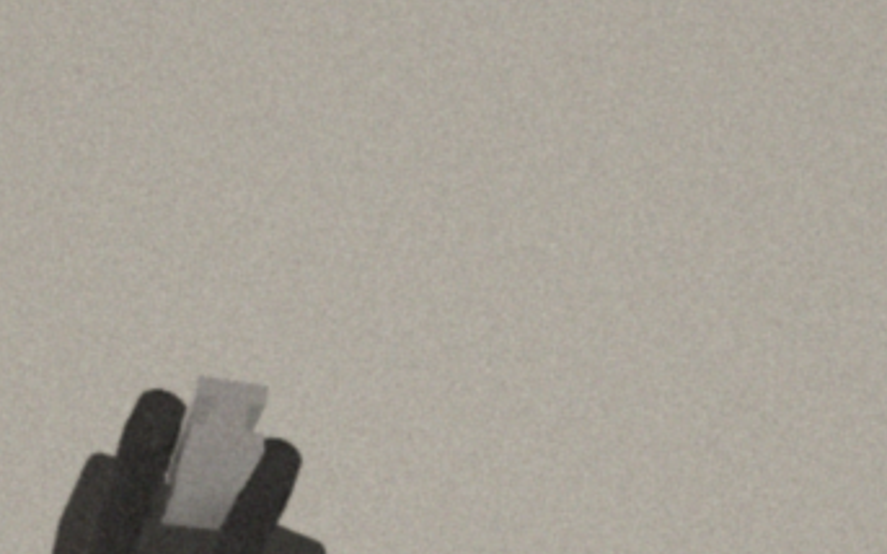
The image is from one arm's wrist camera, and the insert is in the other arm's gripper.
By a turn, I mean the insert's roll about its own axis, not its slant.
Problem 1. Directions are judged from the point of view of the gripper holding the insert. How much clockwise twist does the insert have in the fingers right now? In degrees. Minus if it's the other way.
16
